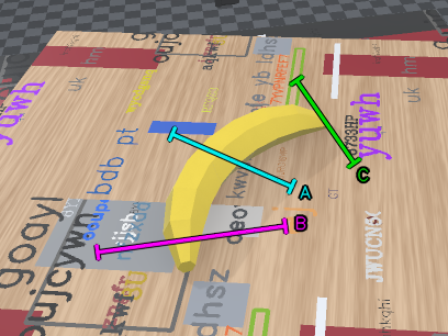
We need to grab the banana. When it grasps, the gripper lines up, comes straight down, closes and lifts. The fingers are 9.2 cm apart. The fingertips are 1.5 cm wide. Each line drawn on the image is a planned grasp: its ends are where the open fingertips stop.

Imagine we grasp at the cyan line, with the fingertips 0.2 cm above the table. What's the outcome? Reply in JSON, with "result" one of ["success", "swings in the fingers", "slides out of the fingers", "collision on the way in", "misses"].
{"result": "success"}
